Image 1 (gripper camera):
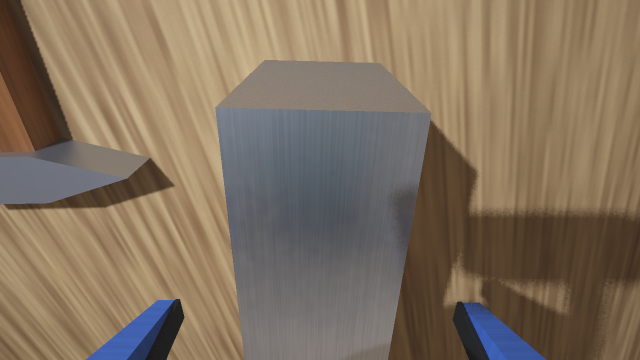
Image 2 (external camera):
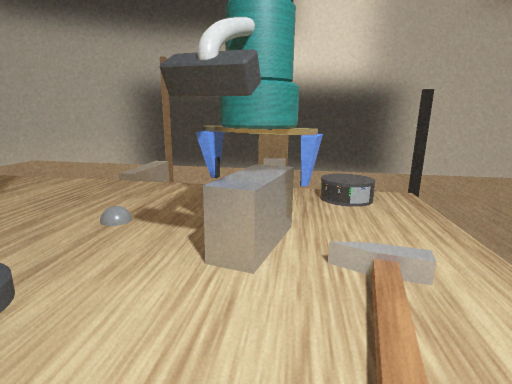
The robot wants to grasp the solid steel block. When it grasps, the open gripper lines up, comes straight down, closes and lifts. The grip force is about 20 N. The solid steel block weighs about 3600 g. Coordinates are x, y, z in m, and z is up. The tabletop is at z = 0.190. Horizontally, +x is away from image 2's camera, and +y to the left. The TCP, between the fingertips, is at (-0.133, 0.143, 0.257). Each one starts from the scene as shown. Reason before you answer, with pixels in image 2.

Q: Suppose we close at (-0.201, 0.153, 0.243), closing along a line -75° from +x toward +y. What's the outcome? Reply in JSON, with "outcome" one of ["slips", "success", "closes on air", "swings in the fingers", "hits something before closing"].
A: Open fingertips: (192, 217) and (297, 210)
Their height above the table: 0.053 m
Way in: clear.
The fingers overlap it by 0.022 m from their tips.
They meet a corner or a slope.
That's too steep for friction to hold.
Answer: {"outcome": "slips"}

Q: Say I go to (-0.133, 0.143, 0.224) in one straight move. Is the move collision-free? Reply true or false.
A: Path of the gripper's tip: (257, 181) to (257, 210)
Height above the table: 0.067 m to 0.034 m
Nothing is in the way.
Answer: true
